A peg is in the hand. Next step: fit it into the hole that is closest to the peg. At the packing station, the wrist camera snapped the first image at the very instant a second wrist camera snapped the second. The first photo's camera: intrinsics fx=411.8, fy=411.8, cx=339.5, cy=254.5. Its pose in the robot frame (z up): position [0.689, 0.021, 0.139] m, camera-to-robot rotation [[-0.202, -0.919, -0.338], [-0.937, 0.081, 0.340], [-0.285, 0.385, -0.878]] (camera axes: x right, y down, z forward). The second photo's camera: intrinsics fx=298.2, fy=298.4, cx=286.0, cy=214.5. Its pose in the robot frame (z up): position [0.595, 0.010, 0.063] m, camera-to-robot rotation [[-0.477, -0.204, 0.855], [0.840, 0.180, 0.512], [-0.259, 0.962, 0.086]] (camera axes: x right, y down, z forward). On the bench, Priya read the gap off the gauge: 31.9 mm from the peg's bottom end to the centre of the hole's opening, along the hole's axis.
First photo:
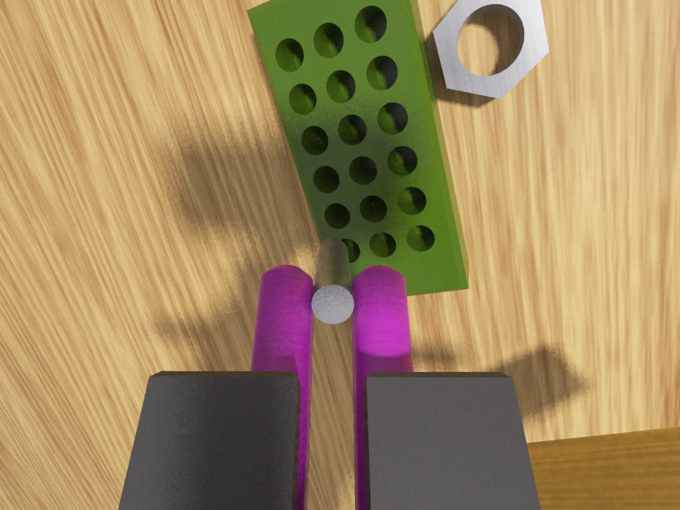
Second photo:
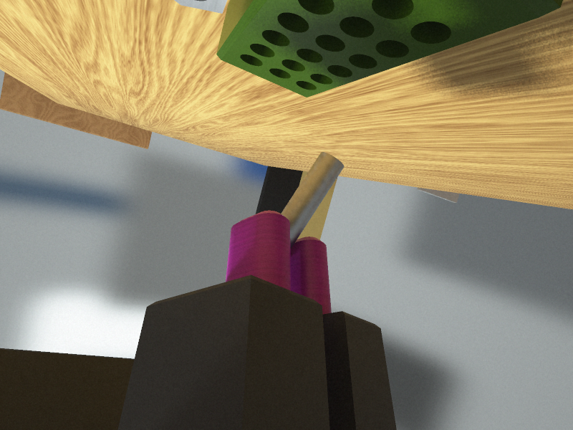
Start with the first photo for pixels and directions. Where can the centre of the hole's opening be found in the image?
(373, 209)
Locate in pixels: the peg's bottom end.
(333, 252)
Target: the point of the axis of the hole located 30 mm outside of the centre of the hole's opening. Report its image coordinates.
(346, 245)
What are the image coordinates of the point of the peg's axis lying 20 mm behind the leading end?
(332, 280)
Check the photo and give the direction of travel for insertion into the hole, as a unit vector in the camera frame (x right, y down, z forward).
[0.29, -0.39, 0.88]
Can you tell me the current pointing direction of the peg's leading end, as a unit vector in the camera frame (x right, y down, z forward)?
[-0.01, -0.27, 0.96]
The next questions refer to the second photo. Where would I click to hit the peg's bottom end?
(332, 159)
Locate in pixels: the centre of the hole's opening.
(356, 27)
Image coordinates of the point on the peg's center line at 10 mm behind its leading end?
(310, 192)
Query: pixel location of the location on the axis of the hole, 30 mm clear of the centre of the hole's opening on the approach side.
(323, 149)
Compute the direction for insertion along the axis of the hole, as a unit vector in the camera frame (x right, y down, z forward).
[0.26, -0.96, -0.09]
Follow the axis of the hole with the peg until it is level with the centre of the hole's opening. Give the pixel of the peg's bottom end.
(367, 32)
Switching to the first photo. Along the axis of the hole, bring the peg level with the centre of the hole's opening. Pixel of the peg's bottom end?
(364, 212)
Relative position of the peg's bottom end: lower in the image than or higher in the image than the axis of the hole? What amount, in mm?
lower, 1.5 mm
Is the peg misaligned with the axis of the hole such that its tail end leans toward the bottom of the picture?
no
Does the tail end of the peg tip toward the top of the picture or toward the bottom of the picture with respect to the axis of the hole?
up
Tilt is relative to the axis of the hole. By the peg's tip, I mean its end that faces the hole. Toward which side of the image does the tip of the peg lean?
Left
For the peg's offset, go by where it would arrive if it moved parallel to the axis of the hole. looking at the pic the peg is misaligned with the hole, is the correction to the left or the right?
to the right
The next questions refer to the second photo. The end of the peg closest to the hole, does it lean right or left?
It leans right.
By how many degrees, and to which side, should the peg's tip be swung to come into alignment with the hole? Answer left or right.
18 degrees, left
